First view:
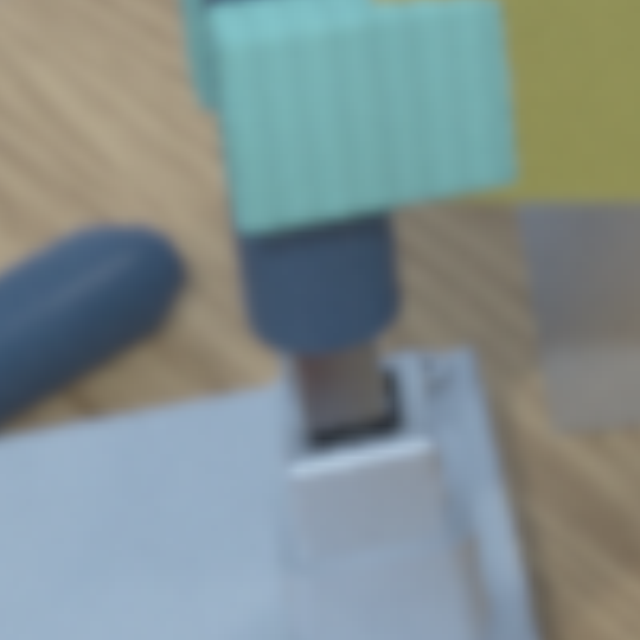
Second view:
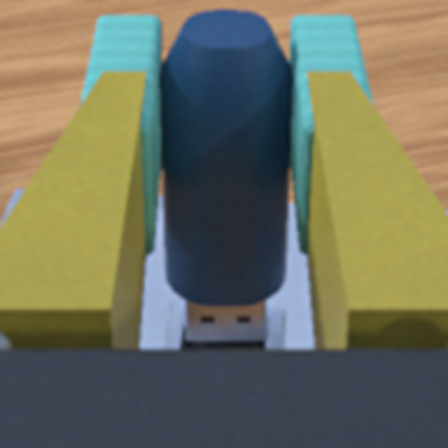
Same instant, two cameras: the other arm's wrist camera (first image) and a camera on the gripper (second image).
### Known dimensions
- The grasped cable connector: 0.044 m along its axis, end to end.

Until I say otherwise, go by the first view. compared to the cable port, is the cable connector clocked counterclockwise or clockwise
counterclockwise
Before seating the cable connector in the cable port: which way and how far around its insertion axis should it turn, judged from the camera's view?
clockwise 5°
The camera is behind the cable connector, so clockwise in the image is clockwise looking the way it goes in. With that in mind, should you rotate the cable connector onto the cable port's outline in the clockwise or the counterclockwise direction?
Rotate it in the clockwise direction.
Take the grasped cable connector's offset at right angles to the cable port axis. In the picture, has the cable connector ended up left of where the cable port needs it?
Yes
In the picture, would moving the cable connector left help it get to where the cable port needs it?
No
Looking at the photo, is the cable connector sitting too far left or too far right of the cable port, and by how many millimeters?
Too far left, 1 mm
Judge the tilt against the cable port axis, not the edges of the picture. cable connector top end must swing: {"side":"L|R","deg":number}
{"side":"L","deg":3}
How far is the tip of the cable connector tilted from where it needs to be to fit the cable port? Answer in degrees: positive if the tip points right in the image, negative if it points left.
-3°
